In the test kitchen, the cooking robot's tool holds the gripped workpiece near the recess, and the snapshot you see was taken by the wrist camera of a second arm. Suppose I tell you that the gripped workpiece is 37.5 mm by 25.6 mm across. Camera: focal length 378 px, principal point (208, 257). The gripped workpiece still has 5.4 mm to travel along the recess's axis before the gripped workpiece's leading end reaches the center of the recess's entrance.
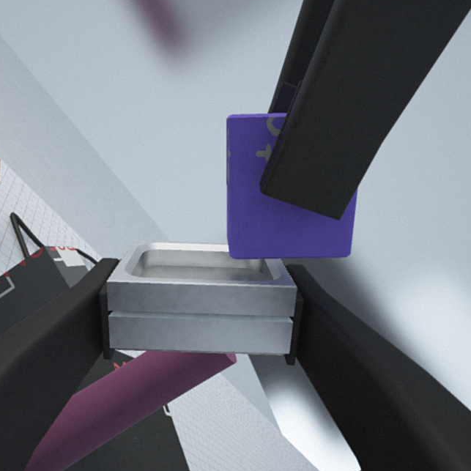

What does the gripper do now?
Swing the gripped workpiece's rear end 3° right, pivoting on its leading end. Shift the gripped workpiece 27 mm left and 3 mm to the near side. Then push it straight in.
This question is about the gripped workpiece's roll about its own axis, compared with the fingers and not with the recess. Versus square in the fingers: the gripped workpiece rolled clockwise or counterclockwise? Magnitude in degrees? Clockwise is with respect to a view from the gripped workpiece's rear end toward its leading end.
counterclockwise, 1°
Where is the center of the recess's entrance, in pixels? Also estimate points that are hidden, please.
(203, 259)
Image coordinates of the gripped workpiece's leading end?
(283, 246)
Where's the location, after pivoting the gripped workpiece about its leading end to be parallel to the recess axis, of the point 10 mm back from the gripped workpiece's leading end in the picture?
(286, 217)
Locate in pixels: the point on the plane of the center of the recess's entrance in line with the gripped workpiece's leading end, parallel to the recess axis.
(282, 261)
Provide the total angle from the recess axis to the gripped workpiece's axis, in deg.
4°
